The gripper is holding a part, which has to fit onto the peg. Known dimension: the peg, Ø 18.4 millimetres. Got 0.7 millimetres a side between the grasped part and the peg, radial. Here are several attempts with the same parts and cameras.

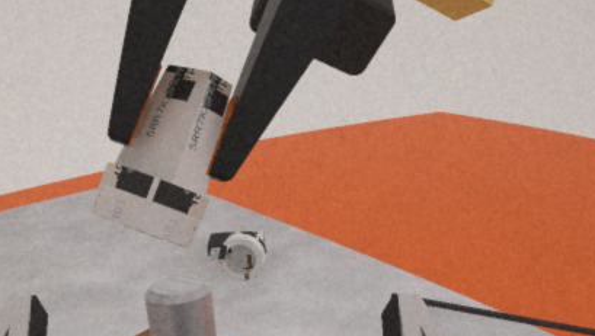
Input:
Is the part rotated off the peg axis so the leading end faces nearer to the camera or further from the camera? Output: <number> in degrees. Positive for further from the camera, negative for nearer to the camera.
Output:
-14
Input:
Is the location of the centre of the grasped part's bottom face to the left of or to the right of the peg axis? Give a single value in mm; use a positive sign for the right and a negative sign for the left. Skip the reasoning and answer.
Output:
-7.7
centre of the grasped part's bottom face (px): [140, 229]
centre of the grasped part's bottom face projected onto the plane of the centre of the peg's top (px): [148, 288]

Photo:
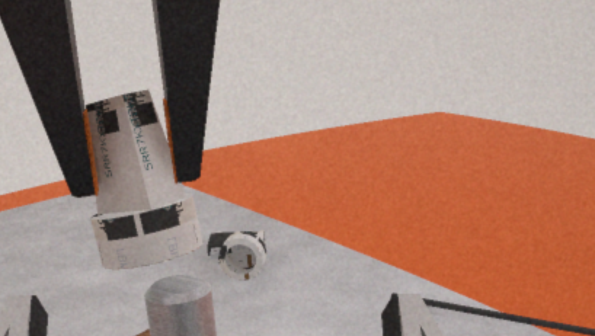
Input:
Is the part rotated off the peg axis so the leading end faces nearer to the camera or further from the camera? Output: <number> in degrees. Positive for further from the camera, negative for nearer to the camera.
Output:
-7
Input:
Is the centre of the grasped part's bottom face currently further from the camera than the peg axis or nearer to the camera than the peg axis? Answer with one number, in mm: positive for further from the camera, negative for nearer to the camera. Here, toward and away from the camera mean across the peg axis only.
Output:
6.7
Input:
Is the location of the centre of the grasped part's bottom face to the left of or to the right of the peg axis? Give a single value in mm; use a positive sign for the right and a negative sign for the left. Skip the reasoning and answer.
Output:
-5.5
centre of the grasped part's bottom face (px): [152, 254]
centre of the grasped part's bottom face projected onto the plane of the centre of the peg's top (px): [155, 278]

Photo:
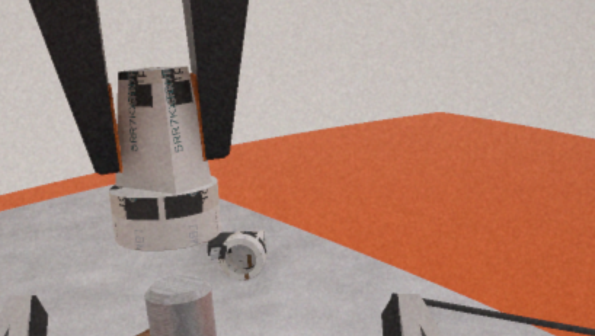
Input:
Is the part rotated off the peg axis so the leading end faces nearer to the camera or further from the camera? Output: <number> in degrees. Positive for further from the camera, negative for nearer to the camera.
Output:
0
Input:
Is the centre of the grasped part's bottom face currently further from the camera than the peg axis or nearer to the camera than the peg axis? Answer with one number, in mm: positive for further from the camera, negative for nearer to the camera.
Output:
2.1
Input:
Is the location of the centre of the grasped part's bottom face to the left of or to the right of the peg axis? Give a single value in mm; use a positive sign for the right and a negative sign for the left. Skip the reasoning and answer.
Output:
-0.6
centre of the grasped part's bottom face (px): [167, 234]
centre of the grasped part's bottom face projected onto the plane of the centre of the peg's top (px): [174, 281]

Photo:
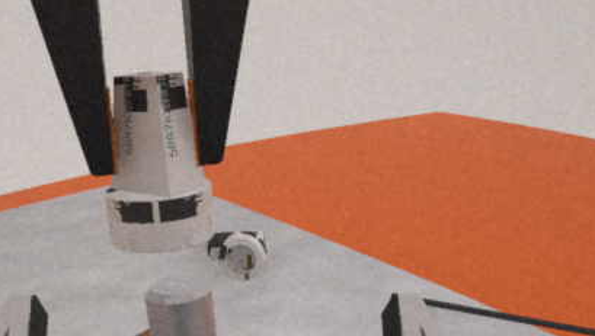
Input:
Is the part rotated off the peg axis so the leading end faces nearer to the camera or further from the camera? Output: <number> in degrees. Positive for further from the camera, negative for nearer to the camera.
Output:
1
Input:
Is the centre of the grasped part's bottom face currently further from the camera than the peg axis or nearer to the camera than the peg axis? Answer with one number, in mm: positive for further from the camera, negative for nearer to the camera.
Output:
5.6
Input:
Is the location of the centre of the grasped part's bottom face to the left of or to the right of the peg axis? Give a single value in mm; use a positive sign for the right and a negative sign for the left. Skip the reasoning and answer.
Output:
-2.1
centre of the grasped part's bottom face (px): [162, 236]
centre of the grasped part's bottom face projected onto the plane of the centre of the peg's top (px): [168, 278]

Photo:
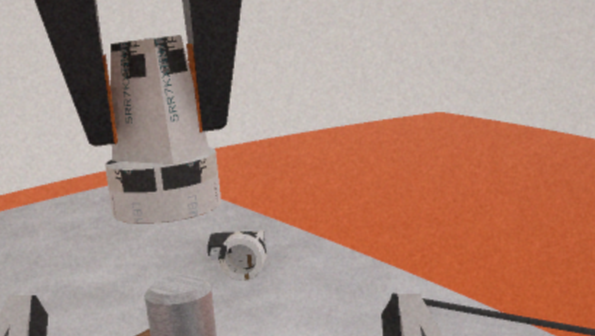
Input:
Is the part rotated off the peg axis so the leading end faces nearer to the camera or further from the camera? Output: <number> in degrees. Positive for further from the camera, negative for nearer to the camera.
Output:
0
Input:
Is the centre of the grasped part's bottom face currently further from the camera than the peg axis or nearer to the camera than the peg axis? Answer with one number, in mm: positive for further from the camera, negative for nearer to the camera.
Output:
0.0
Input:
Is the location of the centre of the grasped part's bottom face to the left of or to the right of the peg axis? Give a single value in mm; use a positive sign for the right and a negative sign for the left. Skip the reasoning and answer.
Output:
0.0
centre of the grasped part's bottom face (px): [166, 208]
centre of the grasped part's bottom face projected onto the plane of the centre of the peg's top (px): [176, 284]

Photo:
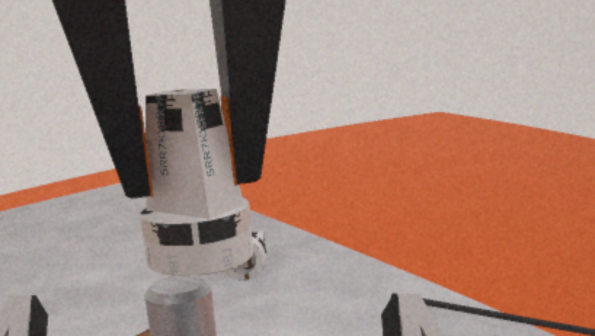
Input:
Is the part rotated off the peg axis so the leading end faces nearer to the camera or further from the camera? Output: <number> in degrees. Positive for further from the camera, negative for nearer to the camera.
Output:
0
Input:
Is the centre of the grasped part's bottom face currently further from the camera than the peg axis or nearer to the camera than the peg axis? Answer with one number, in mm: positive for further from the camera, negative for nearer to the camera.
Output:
-0.8
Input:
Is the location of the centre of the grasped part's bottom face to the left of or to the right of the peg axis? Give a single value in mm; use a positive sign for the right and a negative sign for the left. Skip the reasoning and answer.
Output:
7.1
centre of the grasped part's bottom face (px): [200, 257]
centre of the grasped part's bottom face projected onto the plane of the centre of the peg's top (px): [203, 281]

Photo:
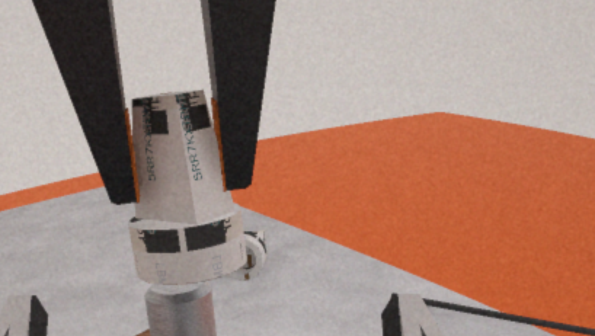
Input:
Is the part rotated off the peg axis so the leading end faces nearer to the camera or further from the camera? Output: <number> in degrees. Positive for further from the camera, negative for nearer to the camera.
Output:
-3
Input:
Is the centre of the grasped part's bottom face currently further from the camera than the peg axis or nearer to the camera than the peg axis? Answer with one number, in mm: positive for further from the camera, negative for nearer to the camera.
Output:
-8.6
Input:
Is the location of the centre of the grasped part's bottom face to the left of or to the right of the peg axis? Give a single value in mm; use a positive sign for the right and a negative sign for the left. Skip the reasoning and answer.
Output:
4.5
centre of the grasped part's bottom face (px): [191, 266]
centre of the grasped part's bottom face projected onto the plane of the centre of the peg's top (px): [195, 293]

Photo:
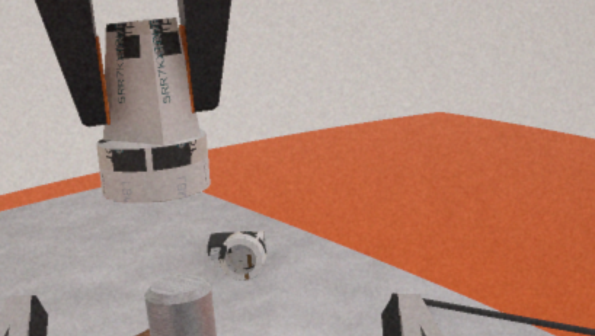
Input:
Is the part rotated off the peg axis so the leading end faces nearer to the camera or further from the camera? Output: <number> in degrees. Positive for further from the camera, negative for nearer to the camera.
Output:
2
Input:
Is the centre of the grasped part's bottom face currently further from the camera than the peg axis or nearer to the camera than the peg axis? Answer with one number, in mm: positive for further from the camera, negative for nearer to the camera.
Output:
3.2
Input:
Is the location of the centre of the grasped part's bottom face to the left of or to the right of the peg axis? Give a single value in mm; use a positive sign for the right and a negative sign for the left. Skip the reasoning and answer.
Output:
-2.1
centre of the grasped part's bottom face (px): [156, 188]
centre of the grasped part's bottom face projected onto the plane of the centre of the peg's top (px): [168, 281]
